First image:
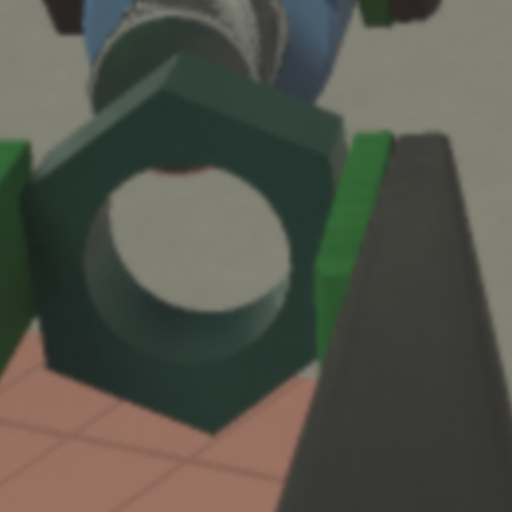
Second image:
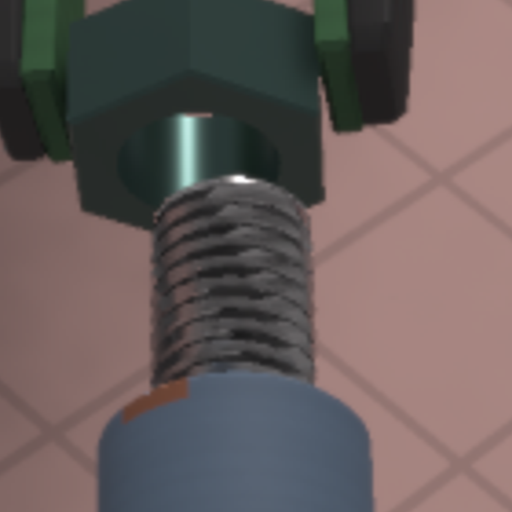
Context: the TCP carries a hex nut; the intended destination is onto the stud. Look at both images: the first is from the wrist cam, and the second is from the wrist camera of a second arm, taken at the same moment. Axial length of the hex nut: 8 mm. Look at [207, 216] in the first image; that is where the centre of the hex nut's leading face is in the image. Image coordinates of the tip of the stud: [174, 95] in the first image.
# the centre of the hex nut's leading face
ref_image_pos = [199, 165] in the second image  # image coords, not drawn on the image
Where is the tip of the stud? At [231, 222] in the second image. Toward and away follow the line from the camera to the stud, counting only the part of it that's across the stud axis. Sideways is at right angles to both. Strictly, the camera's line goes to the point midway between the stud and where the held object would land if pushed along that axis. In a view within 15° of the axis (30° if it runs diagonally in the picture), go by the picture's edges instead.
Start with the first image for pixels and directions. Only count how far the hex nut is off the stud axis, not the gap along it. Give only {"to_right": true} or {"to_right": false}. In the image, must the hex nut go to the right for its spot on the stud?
{"to_right": false}
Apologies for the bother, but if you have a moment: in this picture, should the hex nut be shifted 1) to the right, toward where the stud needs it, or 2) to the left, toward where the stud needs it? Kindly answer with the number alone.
2
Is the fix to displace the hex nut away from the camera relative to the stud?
No
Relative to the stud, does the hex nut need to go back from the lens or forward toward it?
Forward toward the lens, 3 mm.
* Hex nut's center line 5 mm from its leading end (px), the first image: [196, 244]
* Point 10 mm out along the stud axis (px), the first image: [148, 141]
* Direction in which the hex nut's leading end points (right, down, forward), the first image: [-0.01, -0.17, 0.99]
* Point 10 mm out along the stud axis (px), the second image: [229, 98]
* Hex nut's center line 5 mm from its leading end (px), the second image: [198, 106]
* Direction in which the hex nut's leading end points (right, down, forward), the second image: [0.09, 0.80, -0.59]
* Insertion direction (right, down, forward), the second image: [0.09, 0.80, -0.59]
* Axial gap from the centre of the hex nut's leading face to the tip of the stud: 9 mm
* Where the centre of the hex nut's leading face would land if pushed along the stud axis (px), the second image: [199, 271]
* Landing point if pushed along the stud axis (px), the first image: [226, 173]
